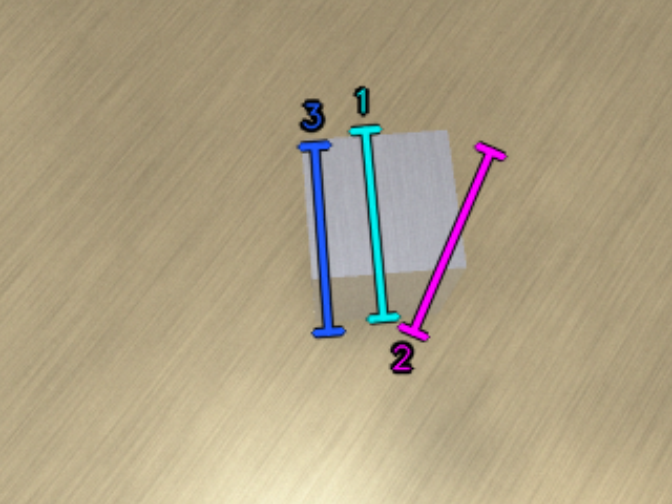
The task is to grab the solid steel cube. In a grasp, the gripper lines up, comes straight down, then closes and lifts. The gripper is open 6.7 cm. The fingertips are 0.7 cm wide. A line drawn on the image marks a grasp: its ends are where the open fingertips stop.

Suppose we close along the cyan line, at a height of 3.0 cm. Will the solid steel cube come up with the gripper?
Yes
